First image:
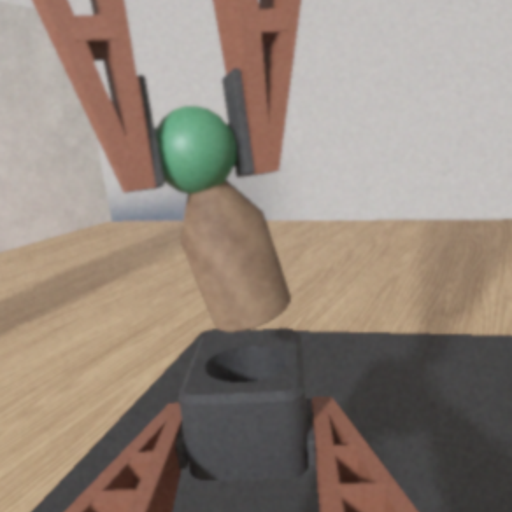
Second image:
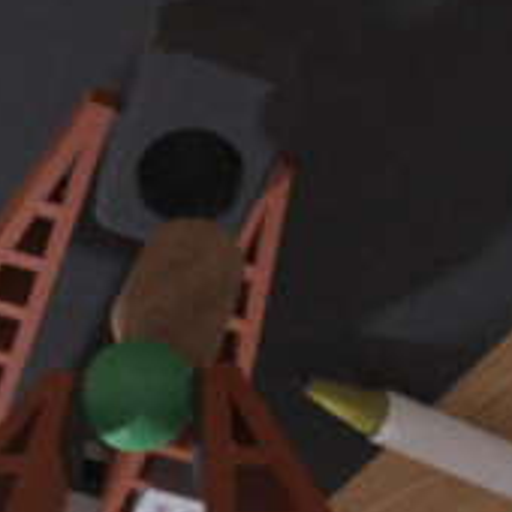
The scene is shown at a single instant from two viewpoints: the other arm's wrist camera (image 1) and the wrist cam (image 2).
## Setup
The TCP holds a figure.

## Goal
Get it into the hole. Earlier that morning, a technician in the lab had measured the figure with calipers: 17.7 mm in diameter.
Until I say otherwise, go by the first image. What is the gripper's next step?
Tilt the figure's tail end 14° right and 4° away from the camera, pivoting on its leading end. Shift the figure 2.6 mm left and 7.1 mm away from the camera. Then slide it straight in.
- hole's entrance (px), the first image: [245, 363]
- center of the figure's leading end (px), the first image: [252, 311]
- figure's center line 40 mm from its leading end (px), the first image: [183, 123]
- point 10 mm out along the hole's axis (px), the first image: [242, 324]
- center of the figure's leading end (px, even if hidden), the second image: [195, 260]
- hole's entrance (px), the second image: [190, 178]
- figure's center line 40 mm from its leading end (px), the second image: [127, 419]
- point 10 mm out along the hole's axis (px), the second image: [191, 206]
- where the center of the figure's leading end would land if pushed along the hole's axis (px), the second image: [193, 213]
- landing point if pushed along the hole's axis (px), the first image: [258, 375]
